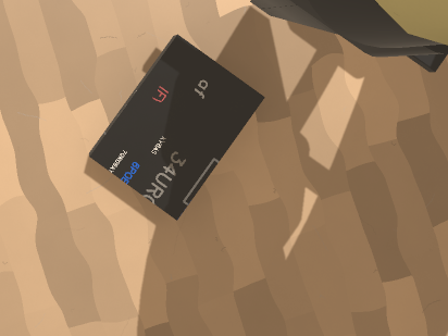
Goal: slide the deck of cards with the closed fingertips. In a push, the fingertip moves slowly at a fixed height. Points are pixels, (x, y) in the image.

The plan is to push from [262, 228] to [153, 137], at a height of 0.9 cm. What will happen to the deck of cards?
It slides, and turns clockwise by about 30° (seen from above).
